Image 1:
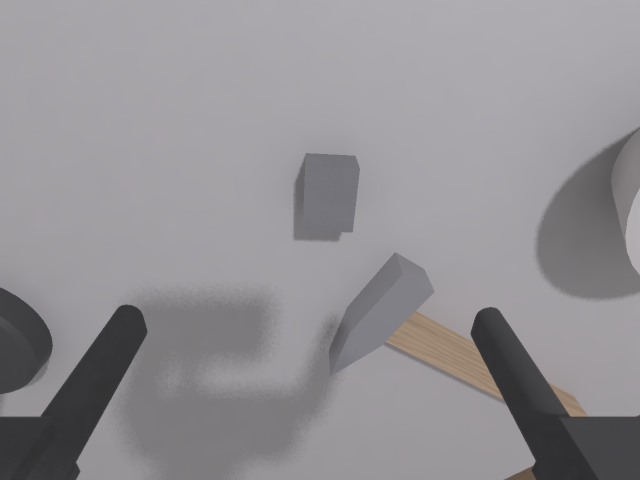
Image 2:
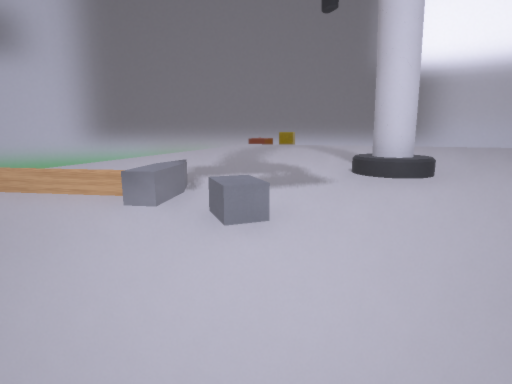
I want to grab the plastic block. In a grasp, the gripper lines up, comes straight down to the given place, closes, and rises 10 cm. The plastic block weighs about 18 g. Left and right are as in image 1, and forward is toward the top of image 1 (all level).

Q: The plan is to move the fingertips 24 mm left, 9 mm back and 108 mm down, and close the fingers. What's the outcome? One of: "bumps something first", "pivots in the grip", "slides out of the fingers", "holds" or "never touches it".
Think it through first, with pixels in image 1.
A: Open fingertips: (186, 192) and (346, 194)
Their height above the table: 9 mm
Way in: a finger hits the plastic block at (356, 195).
Answer: bumps something first

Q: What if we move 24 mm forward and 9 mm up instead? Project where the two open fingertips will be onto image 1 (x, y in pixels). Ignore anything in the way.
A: (102, 258) and (510, 262)

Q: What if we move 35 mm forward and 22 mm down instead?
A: (149, 163) and (466, 168)

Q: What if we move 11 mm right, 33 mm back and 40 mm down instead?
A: (234, 314) and (446, 315)

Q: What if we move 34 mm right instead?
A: (277, 318) and (598, 320)

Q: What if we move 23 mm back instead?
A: (165, 381) and (455, 382)

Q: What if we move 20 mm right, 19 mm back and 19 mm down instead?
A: (245, 323) and (498, 325)
